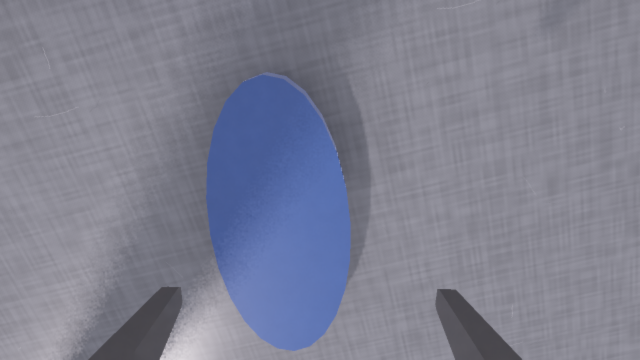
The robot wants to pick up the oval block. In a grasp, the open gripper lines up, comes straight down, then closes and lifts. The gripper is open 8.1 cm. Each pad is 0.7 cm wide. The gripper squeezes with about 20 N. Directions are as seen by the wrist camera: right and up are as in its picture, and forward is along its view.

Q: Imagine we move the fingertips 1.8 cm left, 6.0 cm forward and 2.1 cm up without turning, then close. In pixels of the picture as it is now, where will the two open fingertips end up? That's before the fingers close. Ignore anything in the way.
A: (188, 213) and (361, 215)

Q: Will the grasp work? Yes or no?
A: Yes
